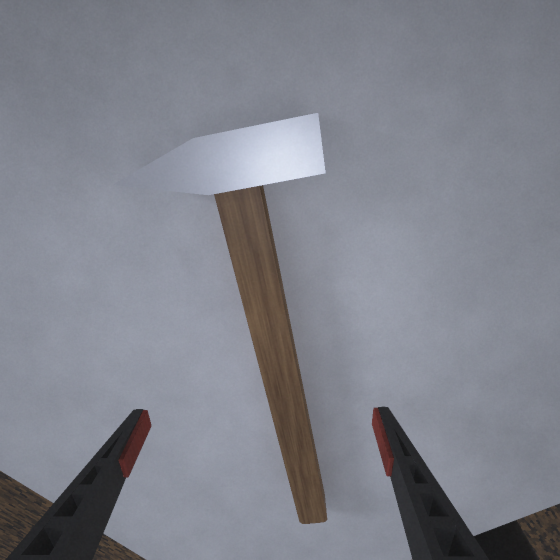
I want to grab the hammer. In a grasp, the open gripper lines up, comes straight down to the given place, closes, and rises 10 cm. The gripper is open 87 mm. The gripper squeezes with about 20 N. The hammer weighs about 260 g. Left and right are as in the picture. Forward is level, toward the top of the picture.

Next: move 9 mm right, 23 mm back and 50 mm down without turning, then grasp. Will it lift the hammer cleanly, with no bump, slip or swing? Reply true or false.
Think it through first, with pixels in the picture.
Open fingertips: (205, 378) and (363, 376)
Their height above the table: 8 mm
Way in: clear.
The fingers overlap it by 8 mm from their tips.
Width at the pads: 19 mm
Once gripped, the pads press on it about 10° from head-on.
Weight: about 260 g
Center of mass: (247, 204), 97 mm horizontally from the middle of where it's gripped
That's more twist than the pads can resist.
Answer: false

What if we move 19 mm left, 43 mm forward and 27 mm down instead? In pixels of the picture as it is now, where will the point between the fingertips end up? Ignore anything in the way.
(215, 286)

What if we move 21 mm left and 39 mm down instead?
(223, 354)

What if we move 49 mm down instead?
(267, 343)

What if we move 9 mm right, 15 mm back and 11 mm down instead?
(282, 421)

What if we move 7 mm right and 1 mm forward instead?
(277, 414)

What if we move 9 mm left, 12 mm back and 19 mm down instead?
(244, 402)

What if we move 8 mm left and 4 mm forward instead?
(239, 407)

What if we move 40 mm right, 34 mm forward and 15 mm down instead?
(364, 322)
